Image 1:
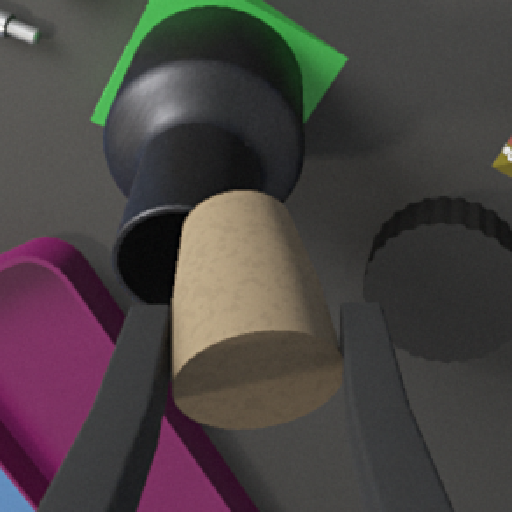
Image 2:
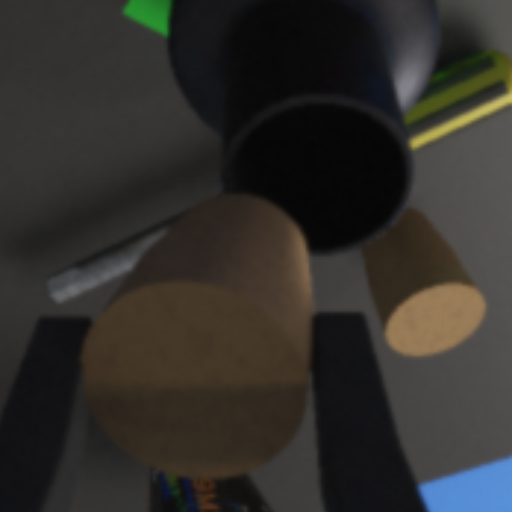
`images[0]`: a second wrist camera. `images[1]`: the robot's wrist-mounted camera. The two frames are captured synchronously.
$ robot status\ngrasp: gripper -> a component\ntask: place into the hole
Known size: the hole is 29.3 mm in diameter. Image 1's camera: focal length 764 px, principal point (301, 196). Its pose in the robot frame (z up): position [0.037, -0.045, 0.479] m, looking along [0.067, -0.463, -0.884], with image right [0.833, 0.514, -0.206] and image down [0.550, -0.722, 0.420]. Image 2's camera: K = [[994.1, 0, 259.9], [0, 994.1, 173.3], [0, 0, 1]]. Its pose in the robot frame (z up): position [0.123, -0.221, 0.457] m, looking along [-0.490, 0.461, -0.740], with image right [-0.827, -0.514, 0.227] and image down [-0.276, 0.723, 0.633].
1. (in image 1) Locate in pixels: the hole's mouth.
(182, 265)

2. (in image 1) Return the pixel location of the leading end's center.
(237, 231)

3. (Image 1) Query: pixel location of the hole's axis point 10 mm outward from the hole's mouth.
(177, 294)

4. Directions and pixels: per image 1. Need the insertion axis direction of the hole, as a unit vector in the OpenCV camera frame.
[-0.01, -0.54, 0.84]

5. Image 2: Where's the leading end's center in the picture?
(238, 257)

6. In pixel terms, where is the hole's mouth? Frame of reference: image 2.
(318, 180)

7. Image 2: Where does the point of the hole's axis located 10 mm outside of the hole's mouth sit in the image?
(322, 215)

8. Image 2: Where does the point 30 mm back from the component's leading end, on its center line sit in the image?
(203, 353)

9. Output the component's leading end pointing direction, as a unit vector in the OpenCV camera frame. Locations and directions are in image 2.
[0.14, -0.37, 0.92]

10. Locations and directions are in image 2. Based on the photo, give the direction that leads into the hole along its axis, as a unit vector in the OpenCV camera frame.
[-0.01, -0.54, 0.84]

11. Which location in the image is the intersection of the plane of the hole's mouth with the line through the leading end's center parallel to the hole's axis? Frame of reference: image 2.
(238, 242)

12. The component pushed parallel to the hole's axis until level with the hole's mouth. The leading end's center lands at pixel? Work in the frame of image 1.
(239, 219)

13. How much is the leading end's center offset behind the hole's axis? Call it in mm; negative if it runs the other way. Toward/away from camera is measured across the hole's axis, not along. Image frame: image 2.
11.9

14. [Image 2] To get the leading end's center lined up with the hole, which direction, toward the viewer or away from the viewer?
Toward

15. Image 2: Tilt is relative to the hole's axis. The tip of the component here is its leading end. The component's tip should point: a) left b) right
a

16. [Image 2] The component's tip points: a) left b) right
b

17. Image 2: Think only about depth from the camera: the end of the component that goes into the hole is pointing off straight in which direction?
Away from the camera

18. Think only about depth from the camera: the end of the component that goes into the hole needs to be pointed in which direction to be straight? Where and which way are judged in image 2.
Toward the camera
